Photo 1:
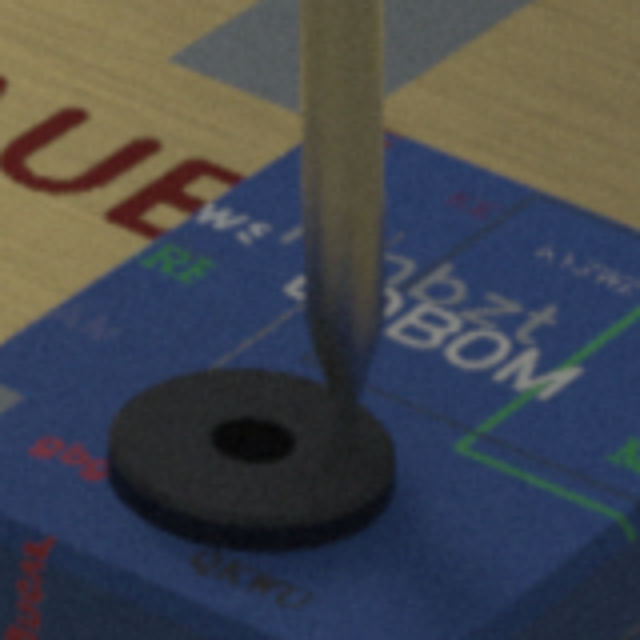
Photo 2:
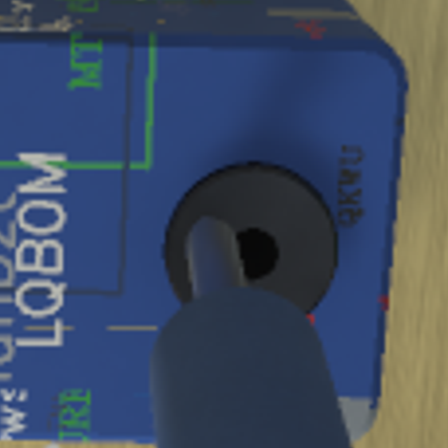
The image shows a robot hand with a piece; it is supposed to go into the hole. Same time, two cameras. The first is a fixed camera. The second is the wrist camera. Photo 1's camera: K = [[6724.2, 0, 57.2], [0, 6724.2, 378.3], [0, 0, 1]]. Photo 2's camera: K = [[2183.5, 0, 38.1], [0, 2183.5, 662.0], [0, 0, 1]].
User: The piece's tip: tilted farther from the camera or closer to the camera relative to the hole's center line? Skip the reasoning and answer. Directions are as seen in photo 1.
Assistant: Closer
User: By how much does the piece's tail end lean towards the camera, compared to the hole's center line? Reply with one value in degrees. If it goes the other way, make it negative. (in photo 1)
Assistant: -3
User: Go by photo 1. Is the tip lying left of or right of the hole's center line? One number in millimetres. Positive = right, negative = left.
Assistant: +4.7
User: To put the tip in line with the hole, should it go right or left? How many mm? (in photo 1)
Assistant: Left, 4.7 mm
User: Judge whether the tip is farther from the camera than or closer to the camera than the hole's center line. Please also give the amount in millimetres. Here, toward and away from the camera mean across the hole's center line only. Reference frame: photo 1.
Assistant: Farther, 2.0 mm
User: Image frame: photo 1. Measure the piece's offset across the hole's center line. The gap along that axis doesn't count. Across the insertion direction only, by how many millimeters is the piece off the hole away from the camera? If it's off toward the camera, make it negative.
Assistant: +2.0 mm
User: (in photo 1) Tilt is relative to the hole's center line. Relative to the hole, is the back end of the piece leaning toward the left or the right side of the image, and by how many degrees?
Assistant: Toward the left side, 5 degrees
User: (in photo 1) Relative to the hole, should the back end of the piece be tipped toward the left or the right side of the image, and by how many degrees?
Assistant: Toward the right side, 5 degrees
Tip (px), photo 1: (346, 425)
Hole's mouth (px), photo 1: (253, 440)
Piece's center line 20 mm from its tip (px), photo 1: (342, 78)
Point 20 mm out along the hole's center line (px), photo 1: (282, 104)
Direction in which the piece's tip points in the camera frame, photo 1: [0.03, 0.88, 0.48]
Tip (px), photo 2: (206, 219)
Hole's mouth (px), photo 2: (252, 254)
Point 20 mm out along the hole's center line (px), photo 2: (274, 315)
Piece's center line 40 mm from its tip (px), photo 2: (243, 406)
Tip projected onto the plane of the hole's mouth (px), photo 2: (205, 218)
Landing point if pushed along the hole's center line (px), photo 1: (345, 428)
